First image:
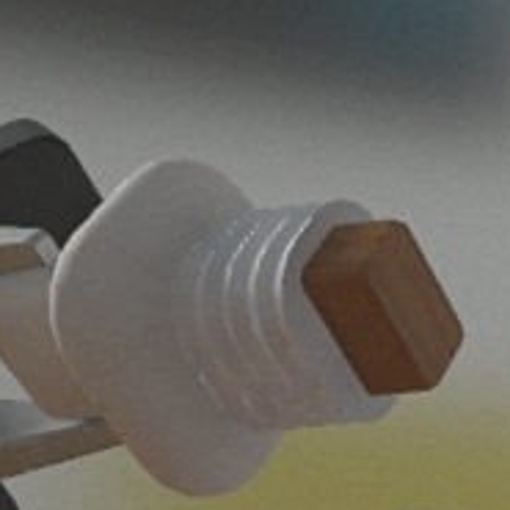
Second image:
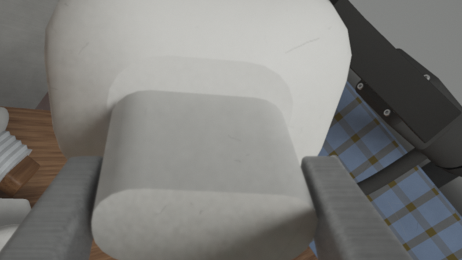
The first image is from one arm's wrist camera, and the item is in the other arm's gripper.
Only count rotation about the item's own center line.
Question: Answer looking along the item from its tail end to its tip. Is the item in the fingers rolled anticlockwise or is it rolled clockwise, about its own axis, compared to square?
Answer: clockwise
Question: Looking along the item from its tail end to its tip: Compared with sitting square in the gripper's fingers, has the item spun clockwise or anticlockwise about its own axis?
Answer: clockwise
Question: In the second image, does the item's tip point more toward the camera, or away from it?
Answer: away
